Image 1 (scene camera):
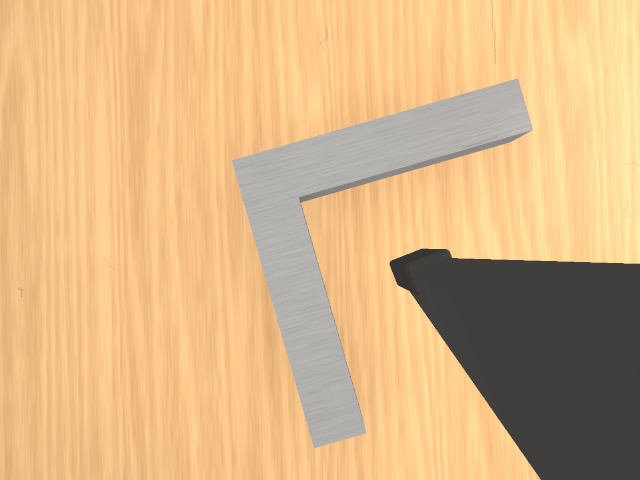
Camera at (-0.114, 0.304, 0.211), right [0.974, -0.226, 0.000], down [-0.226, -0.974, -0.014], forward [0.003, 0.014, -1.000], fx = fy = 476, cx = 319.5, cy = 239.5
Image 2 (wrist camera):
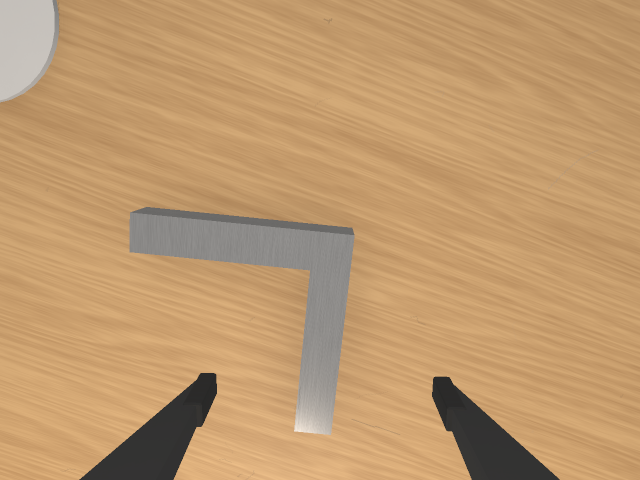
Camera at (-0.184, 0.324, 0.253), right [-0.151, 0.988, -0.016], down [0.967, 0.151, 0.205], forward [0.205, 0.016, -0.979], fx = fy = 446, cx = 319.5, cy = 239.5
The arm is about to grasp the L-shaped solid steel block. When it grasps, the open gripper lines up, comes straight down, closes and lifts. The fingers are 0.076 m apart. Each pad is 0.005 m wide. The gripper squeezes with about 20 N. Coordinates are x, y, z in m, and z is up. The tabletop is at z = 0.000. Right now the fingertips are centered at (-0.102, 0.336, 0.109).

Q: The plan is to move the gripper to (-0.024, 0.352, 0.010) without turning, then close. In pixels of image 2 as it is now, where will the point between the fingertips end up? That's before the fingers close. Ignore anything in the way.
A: (331, 419)

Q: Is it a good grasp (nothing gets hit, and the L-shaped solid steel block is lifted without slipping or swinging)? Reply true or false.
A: false
